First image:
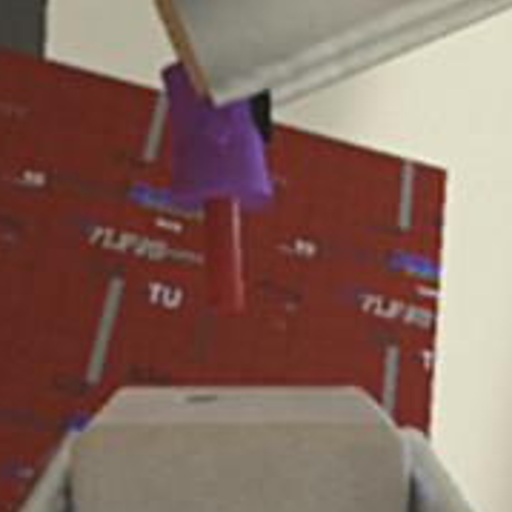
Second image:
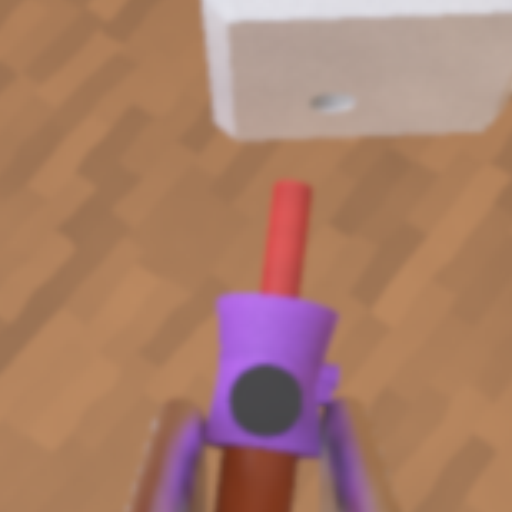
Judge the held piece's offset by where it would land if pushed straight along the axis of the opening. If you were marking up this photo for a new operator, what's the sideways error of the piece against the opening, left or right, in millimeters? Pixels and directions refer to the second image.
Left, 4.3 mm
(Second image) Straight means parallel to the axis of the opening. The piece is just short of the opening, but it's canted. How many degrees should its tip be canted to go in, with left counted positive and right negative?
+10.0°
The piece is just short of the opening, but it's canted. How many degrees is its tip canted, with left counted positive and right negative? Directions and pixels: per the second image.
-10.0°
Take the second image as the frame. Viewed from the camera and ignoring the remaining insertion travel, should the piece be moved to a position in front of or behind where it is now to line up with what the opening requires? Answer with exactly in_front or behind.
behind
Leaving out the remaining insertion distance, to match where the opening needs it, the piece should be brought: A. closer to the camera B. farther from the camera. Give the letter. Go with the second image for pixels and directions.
B
